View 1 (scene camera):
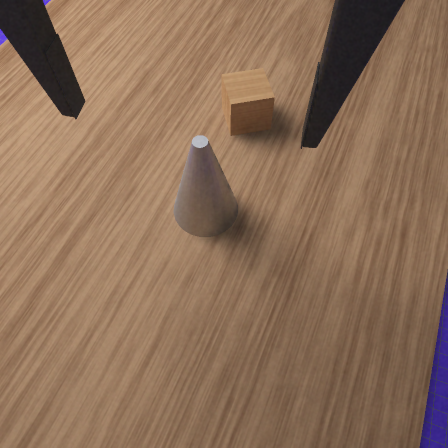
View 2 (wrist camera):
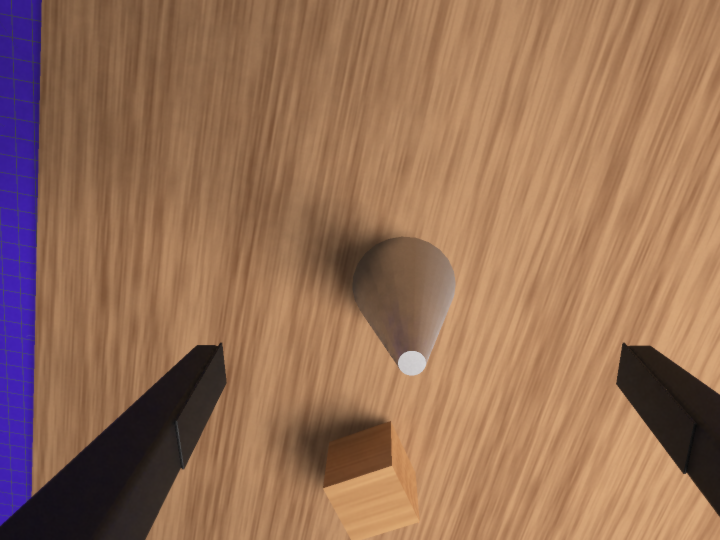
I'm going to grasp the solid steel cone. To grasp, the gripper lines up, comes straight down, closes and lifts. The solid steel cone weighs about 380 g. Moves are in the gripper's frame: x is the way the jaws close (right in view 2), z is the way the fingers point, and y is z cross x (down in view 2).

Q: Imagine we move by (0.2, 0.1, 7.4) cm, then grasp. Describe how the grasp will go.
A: It slips out as the fingers close.

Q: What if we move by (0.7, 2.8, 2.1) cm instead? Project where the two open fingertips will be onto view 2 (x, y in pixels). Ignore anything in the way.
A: (270, 406) and (601, 407)

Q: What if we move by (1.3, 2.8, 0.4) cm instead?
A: (280, 440) and (645, 443)

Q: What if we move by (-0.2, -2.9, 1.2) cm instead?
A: (216, 249) and (607, 247)
